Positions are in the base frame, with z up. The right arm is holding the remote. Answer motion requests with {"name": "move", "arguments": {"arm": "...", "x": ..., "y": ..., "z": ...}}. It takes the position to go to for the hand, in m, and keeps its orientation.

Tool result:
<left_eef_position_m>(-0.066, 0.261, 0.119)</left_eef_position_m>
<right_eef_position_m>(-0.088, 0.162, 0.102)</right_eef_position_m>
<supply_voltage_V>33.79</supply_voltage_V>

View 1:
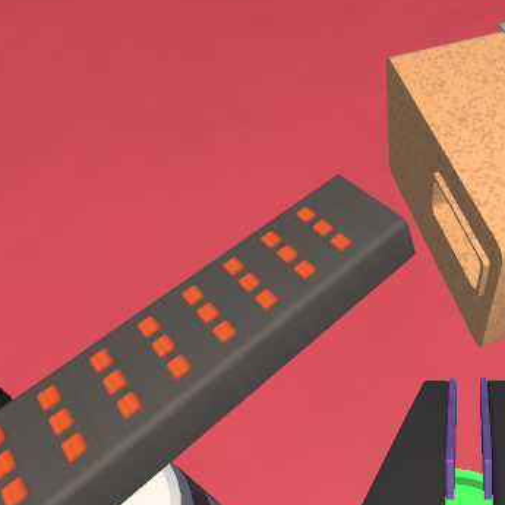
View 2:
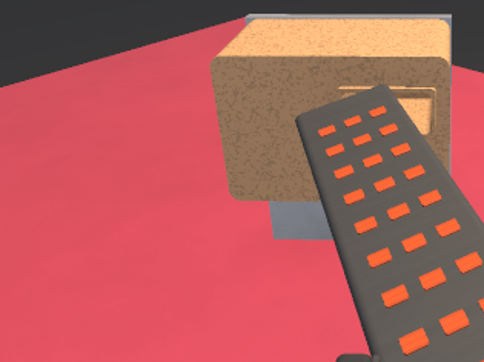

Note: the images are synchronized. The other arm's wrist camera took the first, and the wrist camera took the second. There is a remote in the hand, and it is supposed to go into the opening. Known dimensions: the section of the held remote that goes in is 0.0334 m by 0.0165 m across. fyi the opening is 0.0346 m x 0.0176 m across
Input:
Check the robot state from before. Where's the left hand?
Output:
(-0.066, 0.261, 0.119)
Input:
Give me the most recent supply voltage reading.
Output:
33.79 V
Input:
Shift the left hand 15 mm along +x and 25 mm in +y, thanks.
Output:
{"name": "move", "arguments": {"arm": "left", "x": -0.051, "y": 0.286, "z": 0.119}}
